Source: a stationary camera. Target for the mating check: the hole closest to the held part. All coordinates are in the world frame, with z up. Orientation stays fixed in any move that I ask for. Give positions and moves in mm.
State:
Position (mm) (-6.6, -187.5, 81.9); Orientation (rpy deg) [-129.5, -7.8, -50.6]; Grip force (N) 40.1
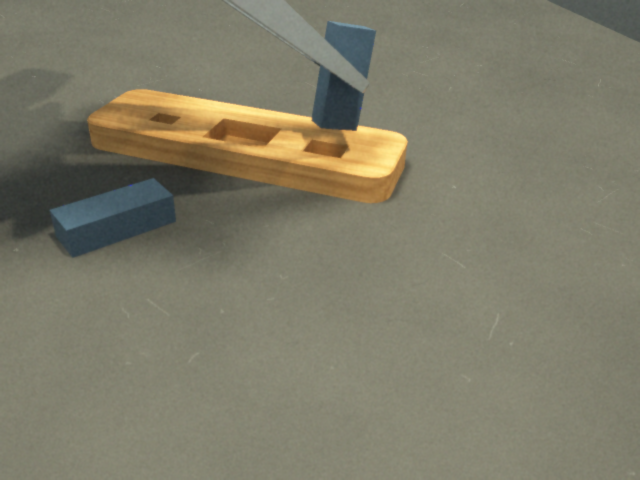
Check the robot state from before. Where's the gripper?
(-6.6, -187.5, 81.9)
